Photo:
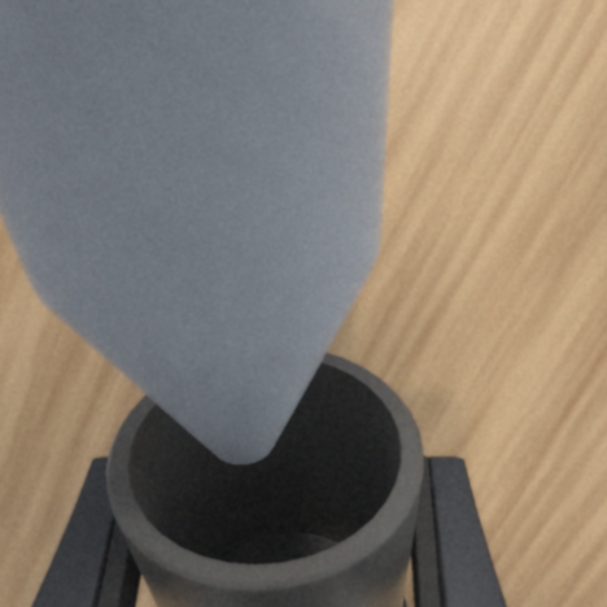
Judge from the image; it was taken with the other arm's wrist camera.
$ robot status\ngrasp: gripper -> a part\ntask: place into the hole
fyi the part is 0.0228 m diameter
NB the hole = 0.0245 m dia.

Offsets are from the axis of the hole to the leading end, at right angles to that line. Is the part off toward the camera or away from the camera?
away from the camera

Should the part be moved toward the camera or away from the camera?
toward the camera

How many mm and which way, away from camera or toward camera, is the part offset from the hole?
0.7 mm away from the camera.

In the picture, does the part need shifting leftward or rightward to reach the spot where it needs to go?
It needs shifting rightward.
